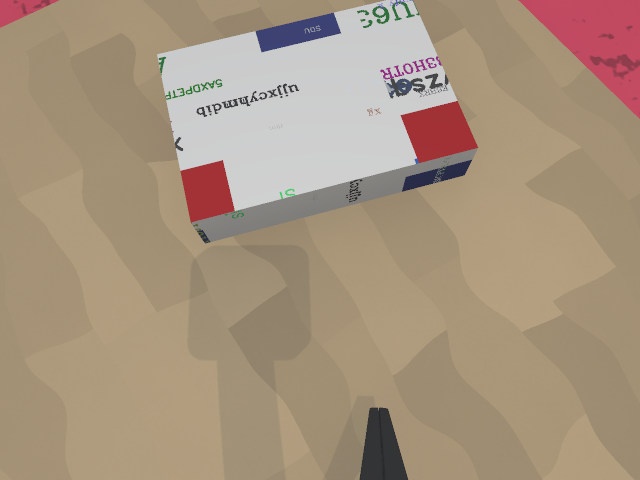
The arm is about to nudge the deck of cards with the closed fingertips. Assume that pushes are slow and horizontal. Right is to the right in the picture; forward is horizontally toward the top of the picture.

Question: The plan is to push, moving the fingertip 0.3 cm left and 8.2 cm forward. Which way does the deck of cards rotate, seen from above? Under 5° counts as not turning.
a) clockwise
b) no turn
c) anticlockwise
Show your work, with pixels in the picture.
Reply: The push goes from (377, 416) to (354, 122).
In the picture, it goes mostly up.
The center of mass is at (311, 114). Projected to the push's height, it's at (310, 107).
The push's line passes right of the center of mass.
Pushing up, right of the center of mass, turns it counterclockwise.
Answer: c
